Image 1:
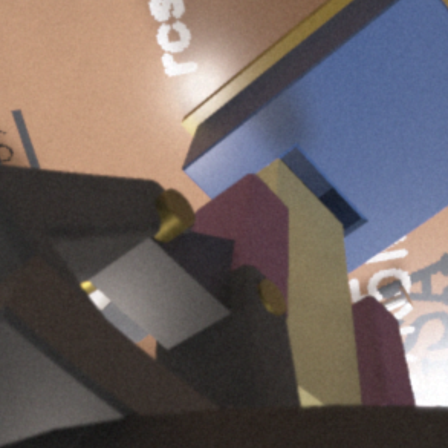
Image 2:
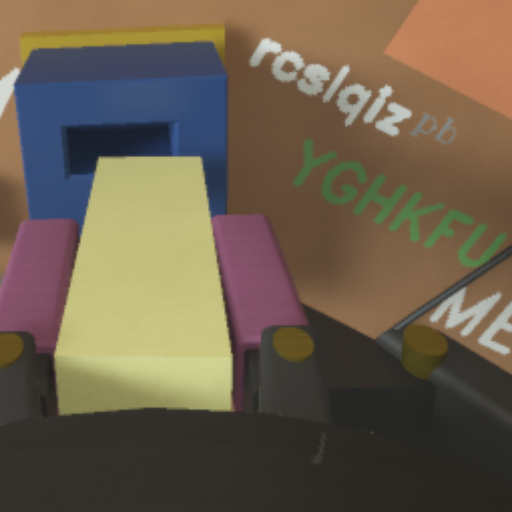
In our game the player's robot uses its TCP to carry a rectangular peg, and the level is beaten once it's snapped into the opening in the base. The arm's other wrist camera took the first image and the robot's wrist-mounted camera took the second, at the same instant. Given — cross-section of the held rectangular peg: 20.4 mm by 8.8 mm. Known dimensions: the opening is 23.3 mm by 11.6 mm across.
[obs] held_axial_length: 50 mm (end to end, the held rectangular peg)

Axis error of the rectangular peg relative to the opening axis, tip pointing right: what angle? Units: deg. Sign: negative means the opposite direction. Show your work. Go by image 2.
Tip at (150, 176)
50 mm back along its center line: (143, 387)
If it were straight, that would be at (161, 400)
The difference has a component of 18.4 px left
At about 8.52 px/mm, that's 18.4 / 8.52 = 2.2 mm
Its back end leans asin(2.2 / 50) = 3° that way, so its tip points right
Answer: 3
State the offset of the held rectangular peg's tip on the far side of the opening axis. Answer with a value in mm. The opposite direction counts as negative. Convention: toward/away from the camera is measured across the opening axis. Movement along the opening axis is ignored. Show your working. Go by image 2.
Image 2: tip at (150, 176), opening at (120, 151)
Image 1: tip at (294, 204), opening at (309, 201)
Let g be the gap along the axis, d the offset away from image 2's camera, and s the offset to the right in image 2
s ≈ 6.1 mm
In image 2 it looks 4.7 mm out along the axis: 0.48 g + 0.88 d - 0.04 s = 4.7
In image 1 it looks 0.5 mm out along the axis: 0.51 g - 0.48 d - 0.71 s = 0.5
Solving: g = 9.8 mm, d = 0.3 mm
Answer: 0.3
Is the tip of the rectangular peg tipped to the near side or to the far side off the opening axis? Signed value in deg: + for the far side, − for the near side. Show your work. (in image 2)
If it were straight, the rectangular peg would be seen about 31° from end-on
It's seen about 29° from end-on
Its back end leans 31 - 29 = 2° to the near side, so its tip points to the far side
Answer: 2
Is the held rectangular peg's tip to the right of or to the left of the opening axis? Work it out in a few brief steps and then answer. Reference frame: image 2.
Tip at (150, 176), opening at (120, 151)
Gap along the axis ≈ 9.8 mm
Pushed straight in, it lands at (148, 153)
Its miss has a component of 28.0 px right
Scale that way ≈ 4.58 px/mm
Offset = 28.0 / 4.58 = 6.1 mm
Answer: Right
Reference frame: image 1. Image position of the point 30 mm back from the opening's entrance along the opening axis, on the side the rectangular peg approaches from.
(314, 288)
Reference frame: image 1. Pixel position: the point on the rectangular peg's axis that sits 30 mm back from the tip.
(293, 310)
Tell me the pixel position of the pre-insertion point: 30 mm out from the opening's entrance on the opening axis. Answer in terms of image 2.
(117, 238)
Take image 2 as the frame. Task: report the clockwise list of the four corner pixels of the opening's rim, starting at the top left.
(65, 129), (173, 125), (174, 172), (70, 177)
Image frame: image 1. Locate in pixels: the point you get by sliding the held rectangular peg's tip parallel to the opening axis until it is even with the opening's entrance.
(293, 180)
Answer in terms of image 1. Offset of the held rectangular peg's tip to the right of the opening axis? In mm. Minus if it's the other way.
-3.2
